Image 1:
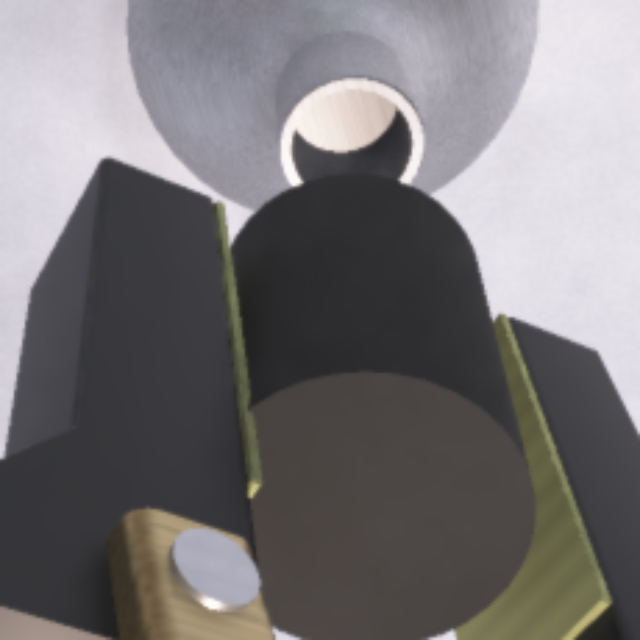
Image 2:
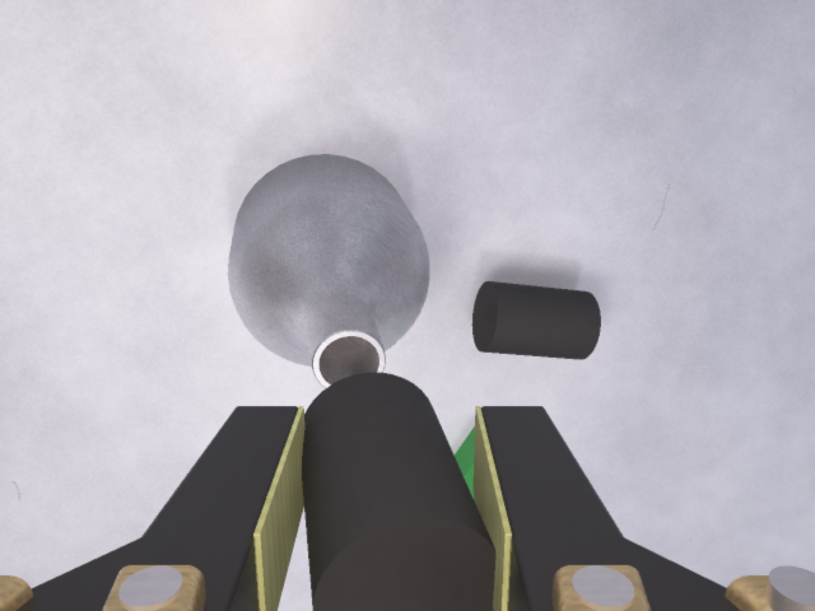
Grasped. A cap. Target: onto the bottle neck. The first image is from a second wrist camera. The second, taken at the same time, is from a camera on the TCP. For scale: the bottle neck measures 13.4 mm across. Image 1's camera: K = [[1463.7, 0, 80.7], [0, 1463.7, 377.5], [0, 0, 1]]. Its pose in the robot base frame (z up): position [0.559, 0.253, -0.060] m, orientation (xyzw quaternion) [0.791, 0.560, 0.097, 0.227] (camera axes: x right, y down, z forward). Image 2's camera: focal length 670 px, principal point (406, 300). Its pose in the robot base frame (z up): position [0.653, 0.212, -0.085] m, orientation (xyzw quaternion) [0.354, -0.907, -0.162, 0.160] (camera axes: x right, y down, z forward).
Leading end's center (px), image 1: (348, 292)
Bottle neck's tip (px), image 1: (351, 147)
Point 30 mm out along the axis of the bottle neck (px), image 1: (376, 281)
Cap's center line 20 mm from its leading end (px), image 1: (356, 427)
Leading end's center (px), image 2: (368, 432)
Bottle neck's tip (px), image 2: (349, 363)
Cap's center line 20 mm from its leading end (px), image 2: (392, 527)
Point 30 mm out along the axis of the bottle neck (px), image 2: (370, 468)
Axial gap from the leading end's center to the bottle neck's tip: 26.0 mm
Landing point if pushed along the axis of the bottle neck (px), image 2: (350, 347)
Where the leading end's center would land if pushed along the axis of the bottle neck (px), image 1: (331, 176)
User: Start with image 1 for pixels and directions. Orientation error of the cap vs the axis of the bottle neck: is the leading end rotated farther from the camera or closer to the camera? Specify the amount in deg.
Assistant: 1.0 degrees closer
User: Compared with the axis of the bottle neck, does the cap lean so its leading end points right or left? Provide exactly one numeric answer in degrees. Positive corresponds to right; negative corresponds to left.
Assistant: 2.0
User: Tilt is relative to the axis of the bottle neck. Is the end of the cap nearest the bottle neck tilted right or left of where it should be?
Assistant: right
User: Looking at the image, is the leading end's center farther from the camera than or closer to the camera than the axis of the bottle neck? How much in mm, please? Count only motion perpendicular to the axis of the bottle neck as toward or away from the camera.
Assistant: 2.4 mm farther
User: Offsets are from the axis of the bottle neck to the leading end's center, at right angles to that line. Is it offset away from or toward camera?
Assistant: Away
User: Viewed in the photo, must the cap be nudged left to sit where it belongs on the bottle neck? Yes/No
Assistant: No
